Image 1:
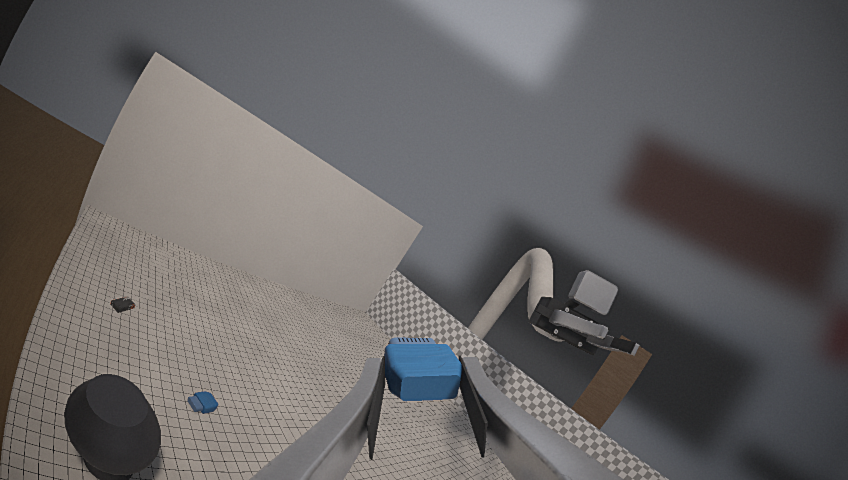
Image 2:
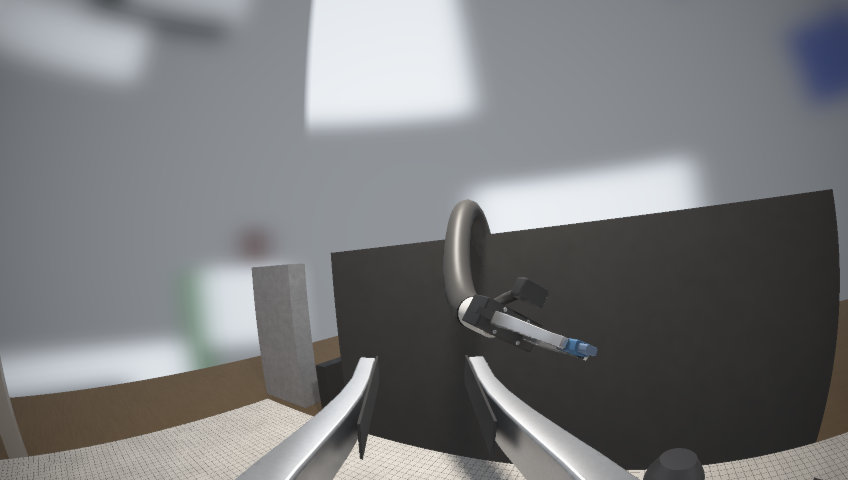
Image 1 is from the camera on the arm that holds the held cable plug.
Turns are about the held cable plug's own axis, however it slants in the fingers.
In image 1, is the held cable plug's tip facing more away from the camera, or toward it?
away
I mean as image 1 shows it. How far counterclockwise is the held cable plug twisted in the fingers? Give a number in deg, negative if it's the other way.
-6
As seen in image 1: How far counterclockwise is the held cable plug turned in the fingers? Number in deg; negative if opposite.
-6
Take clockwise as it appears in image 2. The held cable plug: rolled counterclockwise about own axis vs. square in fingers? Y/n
yes
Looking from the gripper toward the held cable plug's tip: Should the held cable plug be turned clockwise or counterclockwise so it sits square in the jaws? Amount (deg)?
6° counterclockwise
